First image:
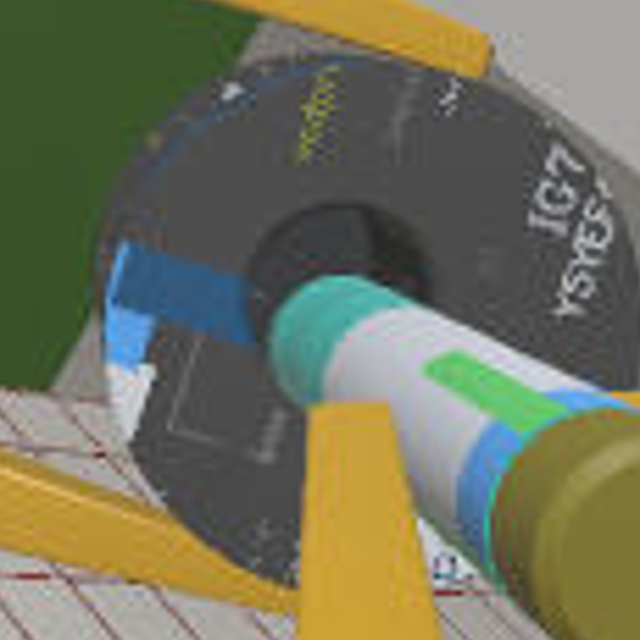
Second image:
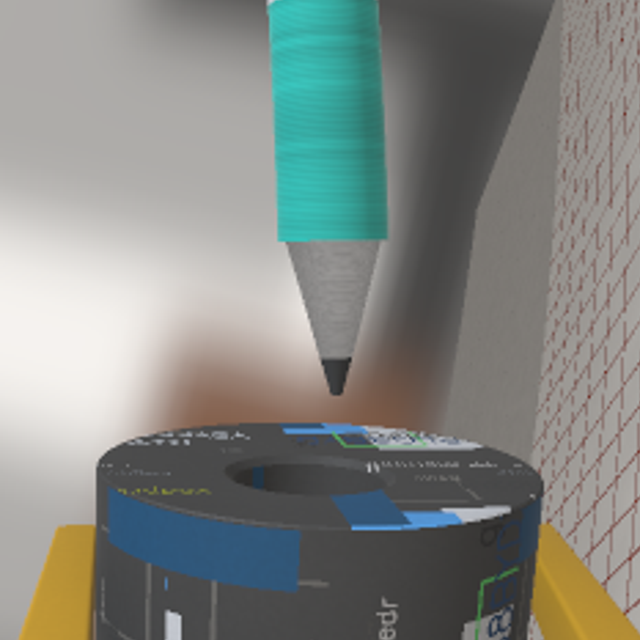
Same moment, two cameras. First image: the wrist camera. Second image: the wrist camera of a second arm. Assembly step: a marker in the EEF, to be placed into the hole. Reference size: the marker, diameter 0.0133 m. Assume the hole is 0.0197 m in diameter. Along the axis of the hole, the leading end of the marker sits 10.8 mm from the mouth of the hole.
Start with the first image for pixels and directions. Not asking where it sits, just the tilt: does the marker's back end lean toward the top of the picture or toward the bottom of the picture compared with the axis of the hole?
up
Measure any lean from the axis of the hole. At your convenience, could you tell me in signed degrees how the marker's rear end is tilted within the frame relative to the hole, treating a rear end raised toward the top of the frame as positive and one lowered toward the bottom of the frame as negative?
+2°
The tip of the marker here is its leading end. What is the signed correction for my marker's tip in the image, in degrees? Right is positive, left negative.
3°
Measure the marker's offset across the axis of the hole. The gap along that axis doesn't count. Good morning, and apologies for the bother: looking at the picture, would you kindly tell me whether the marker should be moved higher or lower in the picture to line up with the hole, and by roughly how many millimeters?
Higher, by 0.6 mm
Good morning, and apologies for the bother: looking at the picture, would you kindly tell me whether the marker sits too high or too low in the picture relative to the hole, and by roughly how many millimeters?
Too low, by 0.6 mm
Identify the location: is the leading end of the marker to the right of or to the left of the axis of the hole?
left
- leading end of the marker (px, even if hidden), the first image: [307, 324]
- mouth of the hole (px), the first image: [341, 302]
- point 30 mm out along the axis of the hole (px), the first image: [385, 347]
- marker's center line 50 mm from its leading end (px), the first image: [412, 395]
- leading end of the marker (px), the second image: [336, 394]
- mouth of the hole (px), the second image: [310, 473]
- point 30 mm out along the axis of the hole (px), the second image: [318, 232]
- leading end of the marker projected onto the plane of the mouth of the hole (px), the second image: [332, 482]
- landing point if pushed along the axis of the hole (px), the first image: [295, 309]
